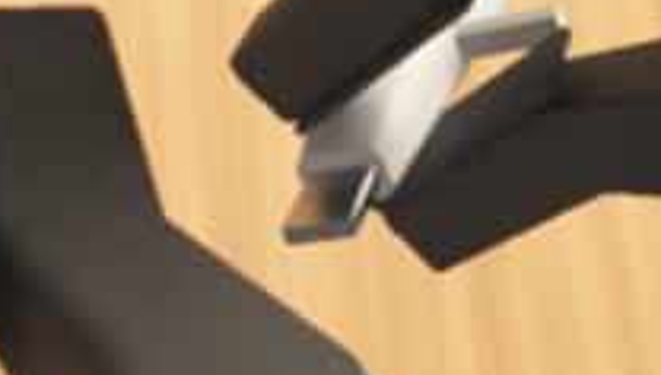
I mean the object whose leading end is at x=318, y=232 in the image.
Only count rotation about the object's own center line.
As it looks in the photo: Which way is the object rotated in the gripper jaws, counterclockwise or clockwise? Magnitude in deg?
Clockwise, 24°
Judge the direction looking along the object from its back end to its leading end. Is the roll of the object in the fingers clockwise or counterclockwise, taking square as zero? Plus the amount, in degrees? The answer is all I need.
Counterclockwise, 24°
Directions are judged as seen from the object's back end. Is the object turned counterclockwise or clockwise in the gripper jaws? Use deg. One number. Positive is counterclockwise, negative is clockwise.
24
